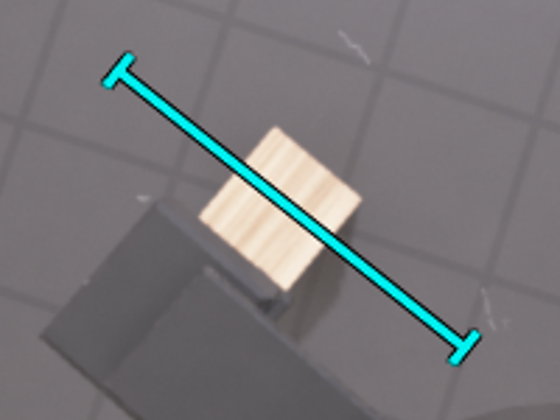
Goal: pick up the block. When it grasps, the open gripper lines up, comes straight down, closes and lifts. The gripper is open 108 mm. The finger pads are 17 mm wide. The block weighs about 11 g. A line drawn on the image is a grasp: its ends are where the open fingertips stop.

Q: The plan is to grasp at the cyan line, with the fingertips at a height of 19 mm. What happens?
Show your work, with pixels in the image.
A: Open fingertips: [118, 70] and [464, 347]
Way in: clear.
The fingers overlap it by 5 mm from their tips.
Width at the pads: 26 mm
Once gripped, the pads press on it head-on.
Weight: about 11 g
Center of mass: [283, 207], 1 mm horizontally from the middle of where it's gripped
The pads can hold that.
Answer: It's held firmly, and lifts cleanly.
